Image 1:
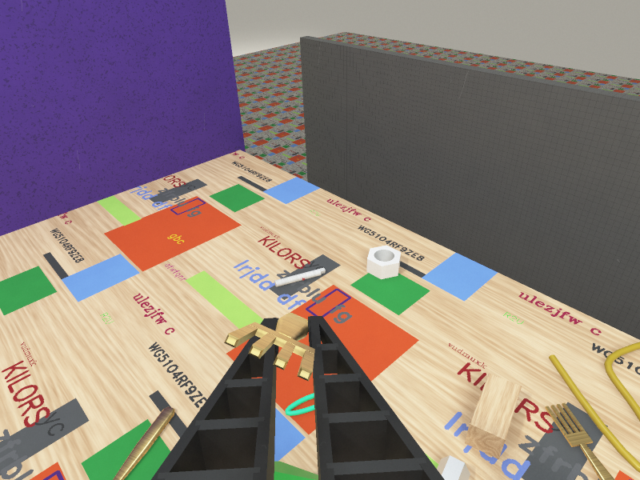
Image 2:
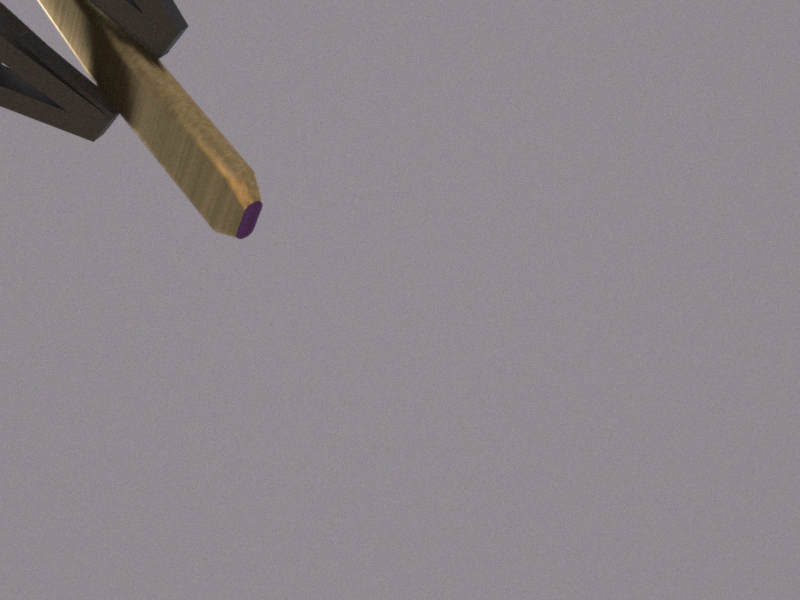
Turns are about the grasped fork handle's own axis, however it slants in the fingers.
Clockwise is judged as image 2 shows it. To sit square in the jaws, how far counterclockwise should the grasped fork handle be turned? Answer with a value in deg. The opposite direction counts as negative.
-26
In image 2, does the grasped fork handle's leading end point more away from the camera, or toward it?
Toward
